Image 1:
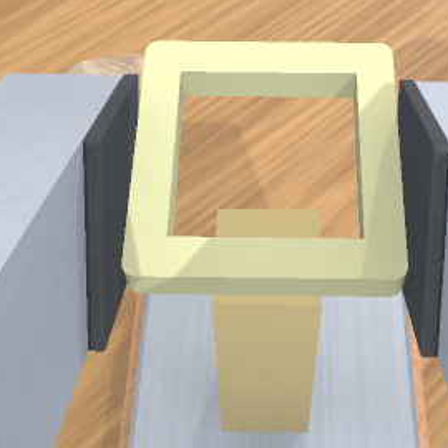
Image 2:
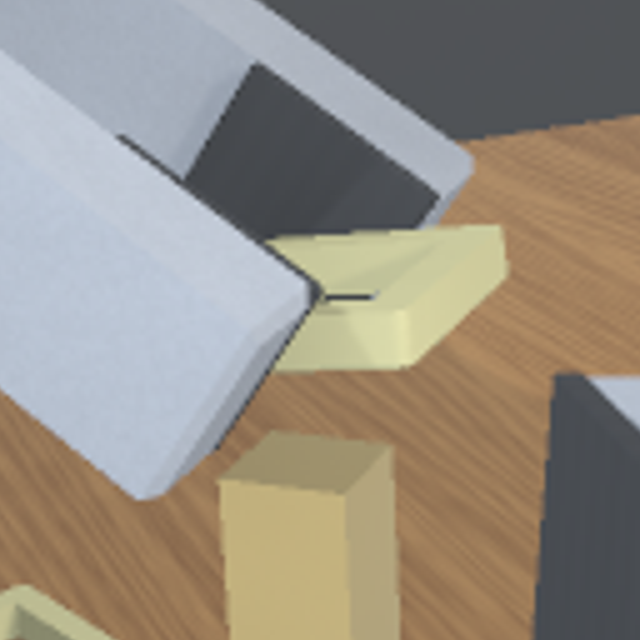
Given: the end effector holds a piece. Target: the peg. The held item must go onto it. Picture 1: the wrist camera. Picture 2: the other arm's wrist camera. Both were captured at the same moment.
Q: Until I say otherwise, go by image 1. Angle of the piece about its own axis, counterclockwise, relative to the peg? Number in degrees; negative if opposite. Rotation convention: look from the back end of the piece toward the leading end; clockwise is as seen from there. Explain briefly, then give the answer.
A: Across its leading end, its midline runs from (140, 171) to (394, 174)
Matched to the peg, that would run from (140, 171) to (394, 174)
So it's rolled about 0°
Final answer: 0

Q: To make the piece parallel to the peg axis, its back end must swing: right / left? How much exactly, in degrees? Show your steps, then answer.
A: Leading end at (267, 172)
10 mm back along its center line: (266, 123)
If it were straight, that would be at (268, 113)
The difference has a component of 1.3 px left
At about 10.5 px/mm, that's 1.3 / 10.5 = 0.1 mm
Its back end leans asin(0.1 / 10) = 1° that way, so its leading end points right
Final answer: Right, 1°

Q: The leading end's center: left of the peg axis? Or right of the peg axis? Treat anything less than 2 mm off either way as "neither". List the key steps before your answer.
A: Leading end at (267, 172), peg at (267, 255)
Gap along the axis ≈ 13.1 mm
Pushed straight on, it lands at (266, 238)
Its miss has a component of 1.5 px left
Scale that way ≈ 8.83 px/mm
Offset = 1.5 / 8.83 = 0.2 mm
Final answer: neither

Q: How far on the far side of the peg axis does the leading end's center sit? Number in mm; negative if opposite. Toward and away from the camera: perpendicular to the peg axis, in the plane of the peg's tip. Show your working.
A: Image 1: leading end at (267, 172), peg at (267, 255)
Image 2: leading end at (322, 325), peg at (306, 461)
Let g be the gap along the axis, d the offset away from image 1's camera, and s the offset to the right in image 1
s ≈ -0.2 mm
In image 1 it looks 8.3 mm out along the axis: 0.49 g + 0.87 d = 8.3
In image 2 it looks 11.8 mm out along the axis: 0.92 g - 0.15 d - 0.35 s = 11.8
Solving: g = 13.1 mm, d = 2.2 mm
Final answer: 2.2

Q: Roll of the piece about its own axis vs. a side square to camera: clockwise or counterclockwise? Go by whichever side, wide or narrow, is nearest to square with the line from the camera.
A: Clockwise

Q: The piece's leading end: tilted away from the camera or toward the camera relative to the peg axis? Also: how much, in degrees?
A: Away, 7°

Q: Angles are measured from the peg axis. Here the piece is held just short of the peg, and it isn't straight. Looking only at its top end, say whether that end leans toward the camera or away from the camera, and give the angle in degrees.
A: Toward the camera, 7°
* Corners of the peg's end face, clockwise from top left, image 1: (217, 208), (319, 210), (322, 305), (211, 303)
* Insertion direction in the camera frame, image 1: [-0.02, 0.67, 0.74]
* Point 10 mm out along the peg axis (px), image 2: (300, 357)
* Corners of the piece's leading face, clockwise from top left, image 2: (122, 377), (248, 289), (512, 275), (412, 369)
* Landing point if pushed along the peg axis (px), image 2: (329, 463)
